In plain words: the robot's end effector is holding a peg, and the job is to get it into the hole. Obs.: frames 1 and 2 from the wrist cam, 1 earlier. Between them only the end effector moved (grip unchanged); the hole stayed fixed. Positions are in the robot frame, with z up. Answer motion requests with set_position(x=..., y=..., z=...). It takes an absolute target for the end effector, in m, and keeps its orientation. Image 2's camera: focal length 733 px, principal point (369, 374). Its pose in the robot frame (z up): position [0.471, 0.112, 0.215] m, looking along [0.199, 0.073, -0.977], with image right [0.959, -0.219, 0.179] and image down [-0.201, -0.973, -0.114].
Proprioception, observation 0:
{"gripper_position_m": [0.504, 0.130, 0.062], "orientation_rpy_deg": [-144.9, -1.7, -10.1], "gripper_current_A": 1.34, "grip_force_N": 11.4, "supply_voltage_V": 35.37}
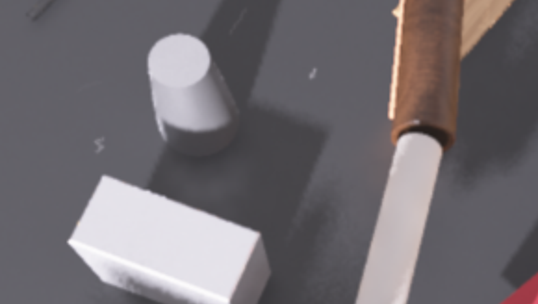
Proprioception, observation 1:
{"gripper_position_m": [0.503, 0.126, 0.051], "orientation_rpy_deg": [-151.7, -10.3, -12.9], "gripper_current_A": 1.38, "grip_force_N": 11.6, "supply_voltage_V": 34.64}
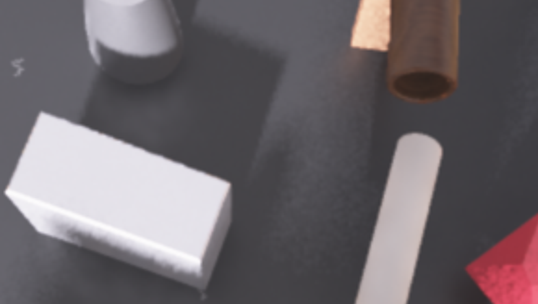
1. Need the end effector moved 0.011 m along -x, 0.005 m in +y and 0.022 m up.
set_position(x=0.492, y=0.131, z=0.073)
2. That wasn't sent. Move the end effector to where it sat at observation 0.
set_position(x=0.504, y=0.130, z=0.062)
